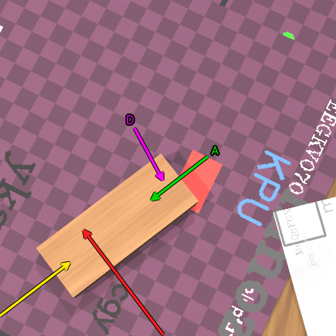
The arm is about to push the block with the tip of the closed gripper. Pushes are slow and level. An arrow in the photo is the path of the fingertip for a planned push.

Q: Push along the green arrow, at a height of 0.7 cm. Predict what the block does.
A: It slides along with almost no turn.
